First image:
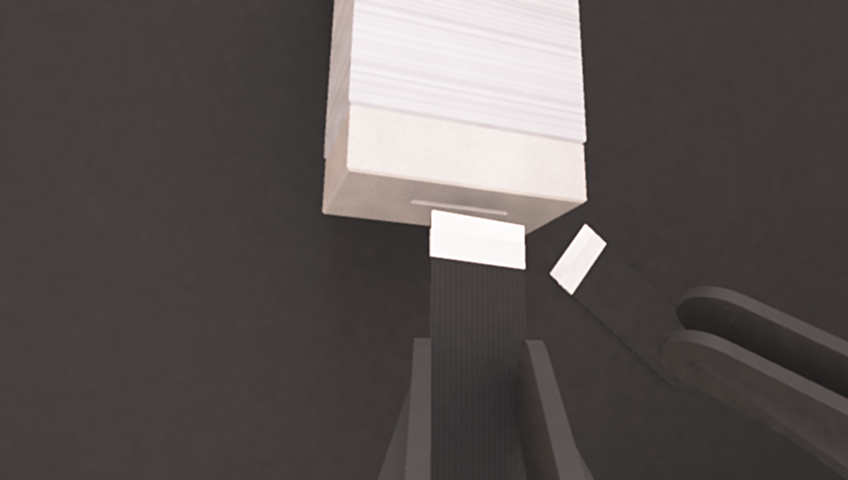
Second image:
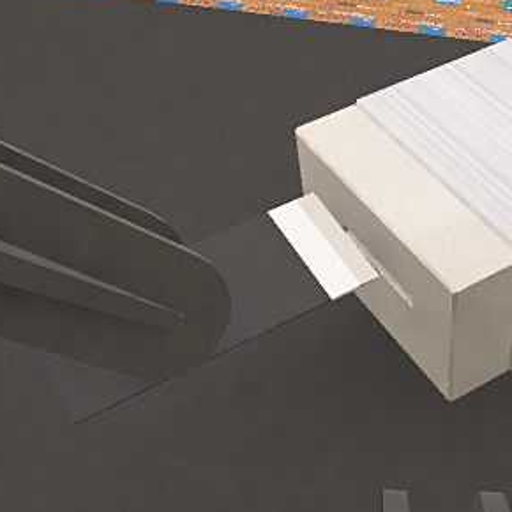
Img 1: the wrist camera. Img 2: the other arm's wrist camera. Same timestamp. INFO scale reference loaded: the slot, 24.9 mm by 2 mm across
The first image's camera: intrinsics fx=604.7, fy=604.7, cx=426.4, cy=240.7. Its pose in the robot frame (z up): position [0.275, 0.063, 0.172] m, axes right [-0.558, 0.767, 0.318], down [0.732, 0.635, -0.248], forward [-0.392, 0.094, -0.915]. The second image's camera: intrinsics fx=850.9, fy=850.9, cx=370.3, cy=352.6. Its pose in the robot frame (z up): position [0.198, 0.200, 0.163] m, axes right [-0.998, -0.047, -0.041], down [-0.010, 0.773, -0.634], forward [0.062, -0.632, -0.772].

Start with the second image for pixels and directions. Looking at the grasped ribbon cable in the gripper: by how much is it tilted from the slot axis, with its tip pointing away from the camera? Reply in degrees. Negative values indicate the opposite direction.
0
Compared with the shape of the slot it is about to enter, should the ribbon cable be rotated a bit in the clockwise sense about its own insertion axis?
No
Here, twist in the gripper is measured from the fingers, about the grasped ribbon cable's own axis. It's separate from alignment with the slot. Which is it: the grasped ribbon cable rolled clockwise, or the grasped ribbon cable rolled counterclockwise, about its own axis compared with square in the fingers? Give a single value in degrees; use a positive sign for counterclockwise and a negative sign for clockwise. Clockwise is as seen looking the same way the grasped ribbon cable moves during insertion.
-26
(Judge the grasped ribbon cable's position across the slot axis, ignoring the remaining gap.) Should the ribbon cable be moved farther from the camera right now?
Yes
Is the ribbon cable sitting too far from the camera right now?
No
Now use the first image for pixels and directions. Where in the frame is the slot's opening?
(461, 207)
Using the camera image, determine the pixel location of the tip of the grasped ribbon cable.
(478, 219)
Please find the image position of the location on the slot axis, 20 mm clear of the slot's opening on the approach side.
(461, 288)
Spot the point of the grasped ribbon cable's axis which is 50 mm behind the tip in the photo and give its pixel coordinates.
(480, 457)
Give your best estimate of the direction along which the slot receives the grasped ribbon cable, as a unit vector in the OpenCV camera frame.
[0.02, -0.96, 0.27]
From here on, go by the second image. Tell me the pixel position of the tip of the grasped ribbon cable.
(345, 233)
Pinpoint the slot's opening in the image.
(376, 263)
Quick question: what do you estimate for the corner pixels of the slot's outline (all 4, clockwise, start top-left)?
(343, 225), (411, 298), (411, 305), (344, 232)
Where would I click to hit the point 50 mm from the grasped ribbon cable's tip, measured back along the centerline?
(92, 349)
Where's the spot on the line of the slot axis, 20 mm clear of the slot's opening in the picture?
(288, 305)
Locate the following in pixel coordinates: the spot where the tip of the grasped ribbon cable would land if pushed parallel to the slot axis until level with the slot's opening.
(373, 221)
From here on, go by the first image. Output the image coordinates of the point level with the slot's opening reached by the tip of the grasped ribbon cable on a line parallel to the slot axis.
(478, 192)
